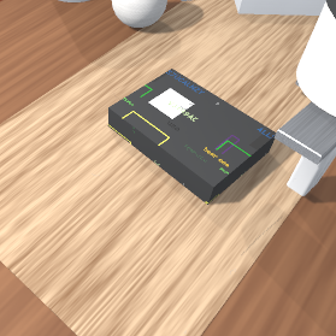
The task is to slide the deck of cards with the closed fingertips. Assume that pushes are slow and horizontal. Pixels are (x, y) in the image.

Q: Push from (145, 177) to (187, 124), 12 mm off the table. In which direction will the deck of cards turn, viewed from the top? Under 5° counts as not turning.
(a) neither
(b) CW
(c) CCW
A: a

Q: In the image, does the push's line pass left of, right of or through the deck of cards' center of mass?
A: Through it

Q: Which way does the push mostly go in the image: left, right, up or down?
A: up
